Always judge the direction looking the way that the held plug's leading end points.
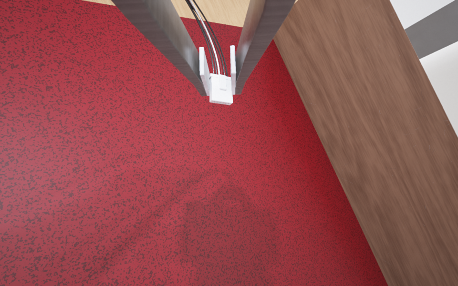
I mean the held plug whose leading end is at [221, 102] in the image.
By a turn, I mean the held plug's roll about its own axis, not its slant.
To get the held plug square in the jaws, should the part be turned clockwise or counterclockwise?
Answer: clockwise
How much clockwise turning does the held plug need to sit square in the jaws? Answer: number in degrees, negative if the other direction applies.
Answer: 26
